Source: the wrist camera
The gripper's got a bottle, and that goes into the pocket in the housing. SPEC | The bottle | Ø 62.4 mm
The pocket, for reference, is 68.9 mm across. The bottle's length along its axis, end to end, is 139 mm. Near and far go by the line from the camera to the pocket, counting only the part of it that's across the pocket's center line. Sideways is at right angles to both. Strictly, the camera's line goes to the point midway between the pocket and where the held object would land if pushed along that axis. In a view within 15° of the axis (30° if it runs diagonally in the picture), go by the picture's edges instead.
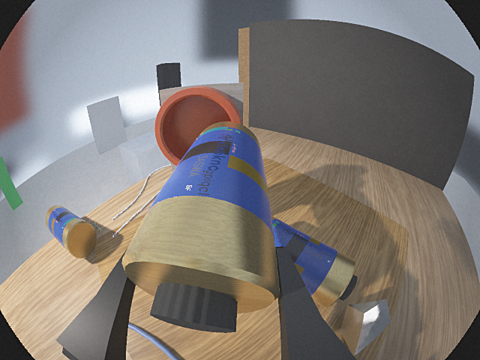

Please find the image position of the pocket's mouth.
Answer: [195, 133]
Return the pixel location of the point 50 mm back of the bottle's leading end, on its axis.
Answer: [220, 183]
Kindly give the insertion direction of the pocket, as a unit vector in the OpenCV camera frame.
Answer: [0.00, -0.55, 0.83]
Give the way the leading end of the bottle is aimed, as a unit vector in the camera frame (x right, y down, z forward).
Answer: [0.04, -0.56, 0.83]
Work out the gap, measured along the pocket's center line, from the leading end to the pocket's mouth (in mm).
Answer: 1 mm
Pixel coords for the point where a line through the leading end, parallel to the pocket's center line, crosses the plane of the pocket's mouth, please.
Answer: [227, 152]
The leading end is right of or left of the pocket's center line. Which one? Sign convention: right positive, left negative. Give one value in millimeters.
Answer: 35
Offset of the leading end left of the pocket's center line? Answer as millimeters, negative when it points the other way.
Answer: -35
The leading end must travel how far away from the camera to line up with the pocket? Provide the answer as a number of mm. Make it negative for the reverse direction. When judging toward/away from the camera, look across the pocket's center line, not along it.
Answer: -6
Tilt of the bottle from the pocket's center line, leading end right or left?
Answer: right
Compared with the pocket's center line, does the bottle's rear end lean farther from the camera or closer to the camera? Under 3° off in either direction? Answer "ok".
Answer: ok
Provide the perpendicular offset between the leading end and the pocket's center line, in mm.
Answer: 35 mm
